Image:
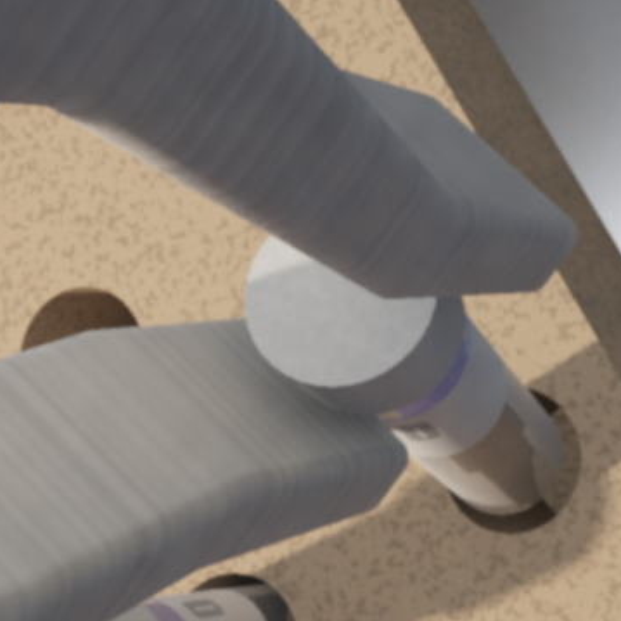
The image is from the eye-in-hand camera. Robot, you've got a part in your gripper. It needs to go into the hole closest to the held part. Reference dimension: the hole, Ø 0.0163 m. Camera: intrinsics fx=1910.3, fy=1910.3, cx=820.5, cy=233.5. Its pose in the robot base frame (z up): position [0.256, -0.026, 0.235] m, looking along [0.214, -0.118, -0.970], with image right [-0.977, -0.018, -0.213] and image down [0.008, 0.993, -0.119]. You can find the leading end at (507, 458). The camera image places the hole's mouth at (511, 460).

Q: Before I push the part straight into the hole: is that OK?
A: Not yet. Tilt the part's rear end 12° down in the image and 9° farther from the camera, pivoting on its leading end. Then push it straight in.

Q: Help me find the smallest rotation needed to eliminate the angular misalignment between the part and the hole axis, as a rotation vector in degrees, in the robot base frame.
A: [-12, 9, 0]

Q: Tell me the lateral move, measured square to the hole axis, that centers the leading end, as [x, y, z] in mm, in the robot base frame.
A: [0.1, 0.2, 0.0]

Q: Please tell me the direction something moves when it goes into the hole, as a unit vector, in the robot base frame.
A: [0.00, 0.00, -1.00]
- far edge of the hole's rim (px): (443, 459)
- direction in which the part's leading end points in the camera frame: [0.05, 0.32, 0.95]
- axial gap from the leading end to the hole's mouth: 1.6 mm
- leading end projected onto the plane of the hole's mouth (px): (512, 458)
